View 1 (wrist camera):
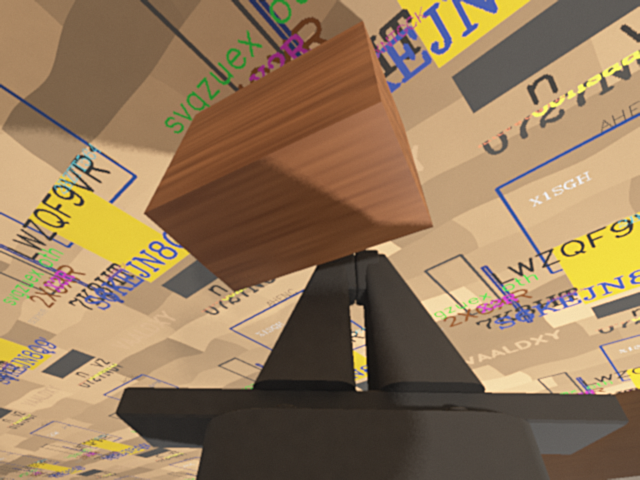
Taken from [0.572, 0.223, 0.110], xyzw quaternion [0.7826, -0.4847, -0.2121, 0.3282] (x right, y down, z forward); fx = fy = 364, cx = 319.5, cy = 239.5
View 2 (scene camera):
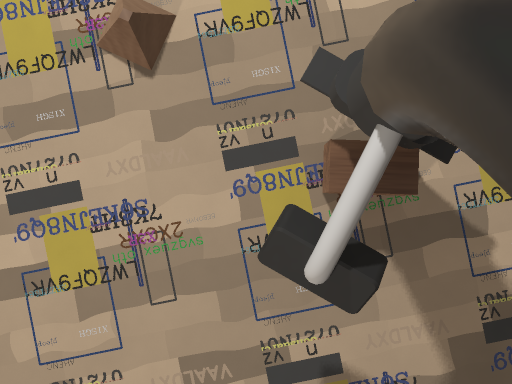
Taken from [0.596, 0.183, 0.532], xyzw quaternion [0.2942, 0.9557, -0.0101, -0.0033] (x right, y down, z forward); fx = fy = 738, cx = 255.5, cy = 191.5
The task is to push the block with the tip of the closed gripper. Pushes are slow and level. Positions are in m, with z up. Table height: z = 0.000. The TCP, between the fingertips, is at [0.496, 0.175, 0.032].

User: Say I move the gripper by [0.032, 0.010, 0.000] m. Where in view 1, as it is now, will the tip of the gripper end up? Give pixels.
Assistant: [379, 174]

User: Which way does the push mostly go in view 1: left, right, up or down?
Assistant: up

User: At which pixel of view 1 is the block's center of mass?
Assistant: [296, 162]

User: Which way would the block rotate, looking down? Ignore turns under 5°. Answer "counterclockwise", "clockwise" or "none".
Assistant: counterclockwise
